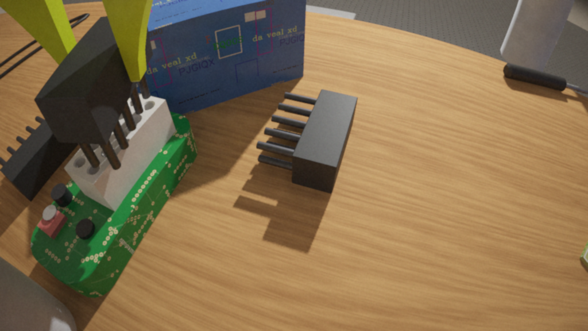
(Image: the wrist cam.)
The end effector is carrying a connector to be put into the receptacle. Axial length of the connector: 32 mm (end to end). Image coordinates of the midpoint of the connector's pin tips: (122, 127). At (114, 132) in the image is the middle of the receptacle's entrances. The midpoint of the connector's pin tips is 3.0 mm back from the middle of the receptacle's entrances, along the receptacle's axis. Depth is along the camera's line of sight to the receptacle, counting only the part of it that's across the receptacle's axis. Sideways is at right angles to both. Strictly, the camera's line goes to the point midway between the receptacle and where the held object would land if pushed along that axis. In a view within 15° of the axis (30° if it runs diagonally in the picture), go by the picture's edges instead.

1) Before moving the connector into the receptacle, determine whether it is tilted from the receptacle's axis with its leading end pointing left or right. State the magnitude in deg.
Left, 3°

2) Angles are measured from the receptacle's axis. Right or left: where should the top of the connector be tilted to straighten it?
left

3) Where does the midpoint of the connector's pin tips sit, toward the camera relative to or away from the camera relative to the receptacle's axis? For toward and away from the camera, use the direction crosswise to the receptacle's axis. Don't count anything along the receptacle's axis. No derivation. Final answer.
Toward

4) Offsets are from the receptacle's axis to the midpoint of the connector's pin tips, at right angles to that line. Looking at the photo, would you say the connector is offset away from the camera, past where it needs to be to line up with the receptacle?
No

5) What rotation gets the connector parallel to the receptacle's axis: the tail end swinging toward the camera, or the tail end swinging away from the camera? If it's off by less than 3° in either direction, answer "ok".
Away

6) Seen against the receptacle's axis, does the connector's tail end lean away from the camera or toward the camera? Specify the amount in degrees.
Toward, 5°

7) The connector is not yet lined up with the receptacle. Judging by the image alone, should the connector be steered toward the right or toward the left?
Toward the left

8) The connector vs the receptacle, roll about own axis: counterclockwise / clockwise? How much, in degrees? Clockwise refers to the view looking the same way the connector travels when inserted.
Counterclockwise, 20°

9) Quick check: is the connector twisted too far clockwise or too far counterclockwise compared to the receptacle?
counterclockwise
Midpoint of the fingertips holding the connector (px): (110, 80)
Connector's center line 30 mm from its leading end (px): (95, 55)
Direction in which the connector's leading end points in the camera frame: [-0.10, 0.60, 0.79]
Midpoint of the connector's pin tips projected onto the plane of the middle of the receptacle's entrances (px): (125, 133)
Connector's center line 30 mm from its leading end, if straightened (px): (89, 54)
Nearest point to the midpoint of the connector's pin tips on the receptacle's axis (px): (111, 126)
